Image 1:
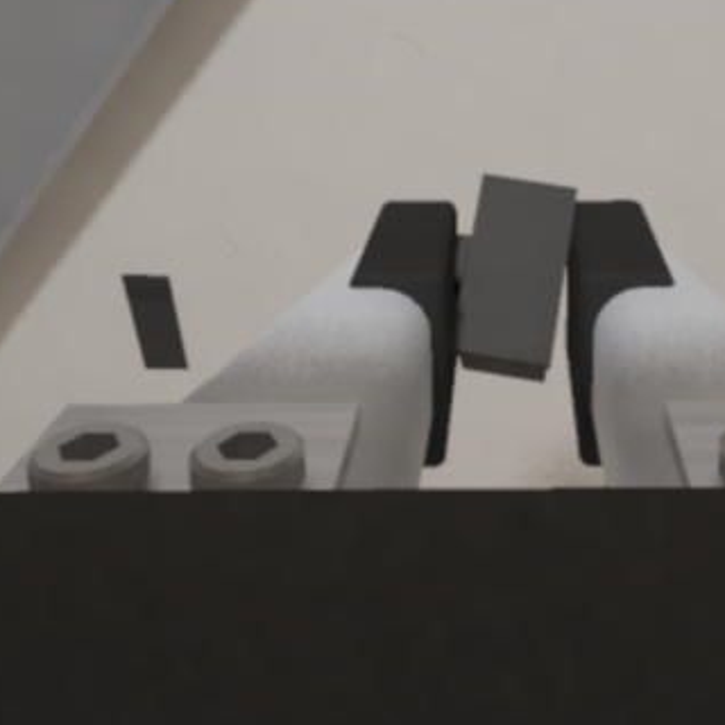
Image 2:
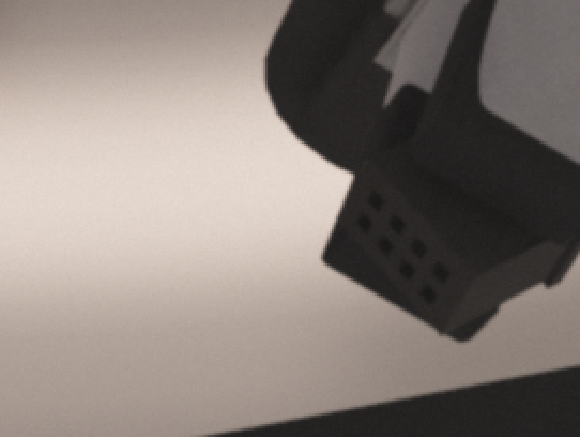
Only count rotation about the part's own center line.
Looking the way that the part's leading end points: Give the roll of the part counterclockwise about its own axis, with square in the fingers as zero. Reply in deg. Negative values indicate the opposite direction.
-9.7
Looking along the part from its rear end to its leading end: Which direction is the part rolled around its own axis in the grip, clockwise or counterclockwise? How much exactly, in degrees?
clockwise, 9.7°
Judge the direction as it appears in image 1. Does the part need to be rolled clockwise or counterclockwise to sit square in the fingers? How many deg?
counterclockwise, 9.7°
